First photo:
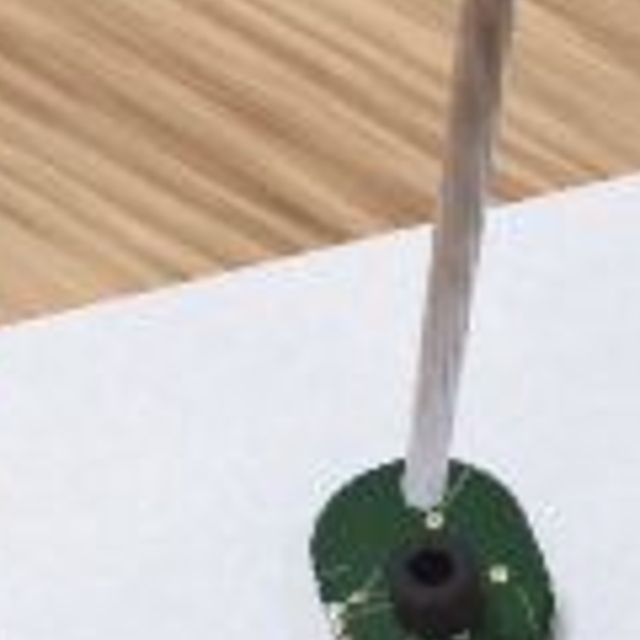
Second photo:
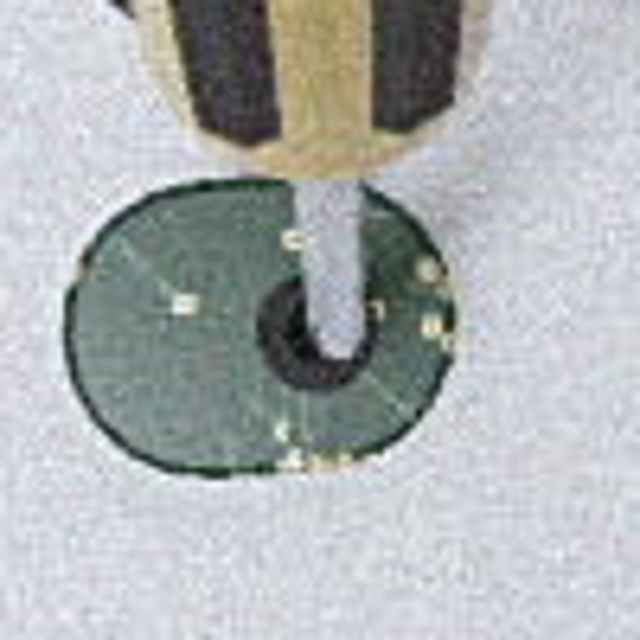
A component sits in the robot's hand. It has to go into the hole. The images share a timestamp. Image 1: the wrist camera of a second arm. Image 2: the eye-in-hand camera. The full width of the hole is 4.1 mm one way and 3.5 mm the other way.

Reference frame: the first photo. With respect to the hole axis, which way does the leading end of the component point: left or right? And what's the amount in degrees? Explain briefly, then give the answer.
Leading end at (422, 495)
30 mm back along its center line: (467, 164)
If it were straight, that would be at (367, 172)
The difference has a component of 99.4 px right
At about 16.29 px/mm, that's 99.4 / 16.29 = 6.1 mm
Its tail end leans asin(6.1 / 30) = 12° that way, so its leading end points left
Final answer: 12 degrees left
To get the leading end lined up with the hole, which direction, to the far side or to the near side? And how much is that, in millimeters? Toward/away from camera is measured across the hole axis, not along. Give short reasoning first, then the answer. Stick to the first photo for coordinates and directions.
Leading end at (422, 495), hole at (430, 567)
Gap along the axis ≈ 10.4 mm
Pushed straight in, it lands at (436, 581)
Its miss has a component of 15.2 px to the near side
Scale that way ≈ 10.14 px/mm
Offset = 15.2 / 10.14 = 1.5 mm
Final answer: 1.5 mm to the far side
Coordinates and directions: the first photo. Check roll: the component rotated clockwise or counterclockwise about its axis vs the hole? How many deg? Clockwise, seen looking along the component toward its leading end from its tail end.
Hard to tell from this view: probably between 17 degrees clockwise and 13 degrees counterclockwise. A closer look or another angle would help.
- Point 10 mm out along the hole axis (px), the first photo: (416, 484)
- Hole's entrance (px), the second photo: (316, 332)
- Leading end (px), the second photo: (337, 333)
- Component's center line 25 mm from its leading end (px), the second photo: (330, 246)
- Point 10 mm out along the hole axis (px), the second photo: (311, 336)
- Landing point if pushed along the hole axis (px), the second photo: (340, 329)
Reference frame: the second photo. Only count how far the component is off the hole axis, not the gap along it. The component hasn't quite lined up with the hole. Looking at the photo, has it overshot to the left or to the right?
It has overshot to the right.
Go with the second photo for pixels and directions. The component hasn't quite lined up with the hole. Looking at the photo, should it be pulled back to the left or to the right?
It should be pulled back to the left.
